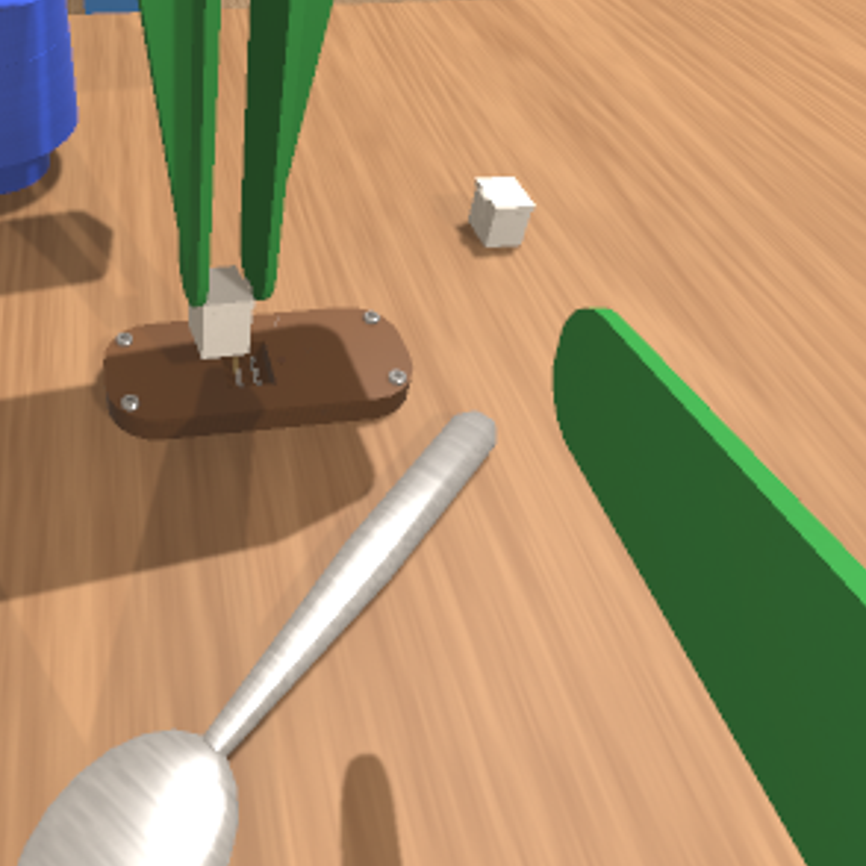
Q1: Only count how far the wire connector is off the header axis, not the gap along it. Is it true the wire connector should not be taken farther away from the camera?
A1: No
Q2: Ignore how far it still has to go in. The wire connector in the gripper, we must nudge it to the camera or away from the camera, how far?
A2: Away from the camera, 2.1 mm.
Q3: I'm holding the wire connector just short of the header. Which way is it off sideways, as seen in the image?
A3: Left.
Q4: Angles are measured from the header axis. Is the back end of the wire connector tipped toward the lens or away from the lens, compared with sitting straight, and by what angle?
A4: Away from the lens, 9°
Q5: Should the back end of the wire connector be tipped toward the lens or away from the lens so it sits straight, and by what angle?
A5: Toward the lens, 9°
